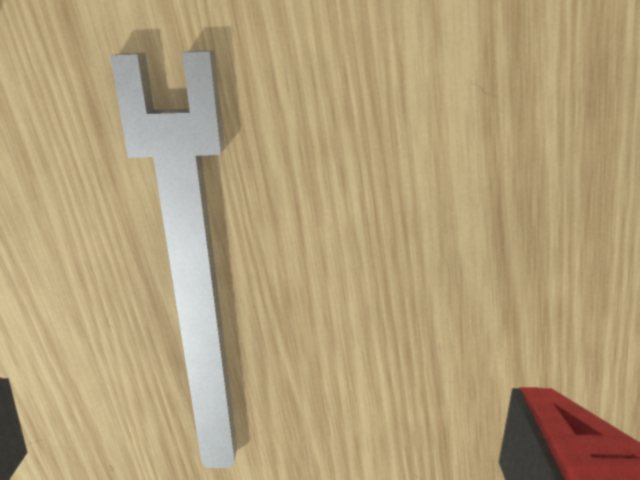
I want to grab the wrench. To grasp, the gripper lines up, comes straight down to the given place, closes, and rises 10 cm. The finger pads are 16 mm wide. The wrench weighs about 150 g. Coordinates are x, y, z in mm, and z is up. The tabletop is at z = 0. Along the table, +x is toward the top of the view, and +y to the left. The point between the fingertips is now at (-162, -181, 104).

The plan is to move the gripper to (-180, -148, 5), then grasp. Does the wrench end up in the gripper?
Yes.
